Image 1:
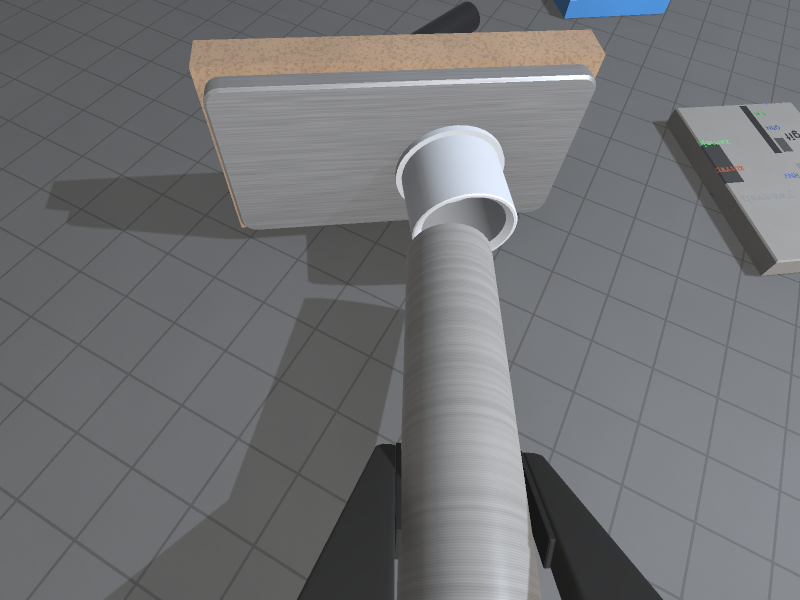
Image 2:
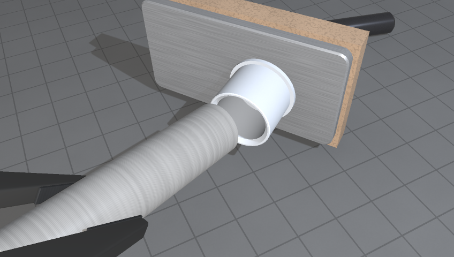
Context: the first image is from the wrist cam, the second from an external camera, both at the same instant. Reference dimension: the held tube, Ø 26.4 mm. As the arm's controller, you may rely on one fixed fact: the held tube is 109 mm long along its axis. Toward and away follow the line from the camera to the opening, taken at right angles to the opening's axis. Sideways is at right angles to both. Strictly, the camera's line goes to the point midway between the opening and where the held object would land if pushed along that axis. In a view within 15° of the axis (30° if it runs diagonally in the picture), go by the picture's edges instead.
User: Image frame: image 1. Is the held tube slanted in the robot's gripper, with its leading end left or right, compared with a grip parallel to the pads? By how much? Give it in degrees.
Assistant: 0°
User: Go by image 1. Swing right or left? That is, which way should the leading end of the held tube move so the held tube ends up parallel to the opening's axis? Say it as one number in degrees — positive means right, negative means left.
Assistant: -6
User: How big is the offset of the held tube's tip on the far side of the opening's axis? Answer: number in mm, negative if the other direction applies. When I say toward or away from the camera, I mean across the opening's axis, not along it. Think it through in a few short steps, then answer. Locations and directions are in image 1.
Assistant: Image 1: leading end at (449, 256), opening at (464, 231)
Image 2: leading end at (217, 127), opening at (238, 121)
Let g be the gap along the axis, d the offset away from image 1's camera, and s the offset to the right in image 1
s ≈ -6.6 mm
In image 1 it looks 6.1 mm out along the axis: 0.8 g + 0.6 d + 0.02 s = 6.1
In image 2 it looks -6.6 mm across the axis (right is positive): 0.67 d + 0.74 s = -6.6
Solving: g = 9.7 mm, d = -2.6 mm
So: -2.6
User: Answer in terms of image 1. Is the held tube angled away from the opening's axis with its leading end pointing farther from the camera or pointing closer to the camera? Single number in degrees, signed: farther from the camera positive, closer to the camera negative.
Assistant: 13
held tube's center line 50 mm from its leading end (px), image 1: (456, 396)
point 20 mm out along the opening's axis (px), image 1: (477, 283)
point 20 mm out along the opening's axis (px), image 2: (219, 147)
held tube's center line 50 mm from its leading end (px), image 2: (141, 179)
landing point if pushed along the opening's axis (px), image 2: (226, 115)
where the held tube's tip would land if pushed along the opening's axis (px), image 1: (443, 232)
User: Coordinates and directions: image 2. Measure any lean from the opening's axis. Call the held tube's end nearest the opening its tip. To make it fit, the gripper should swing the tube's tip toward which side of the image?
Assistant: Left
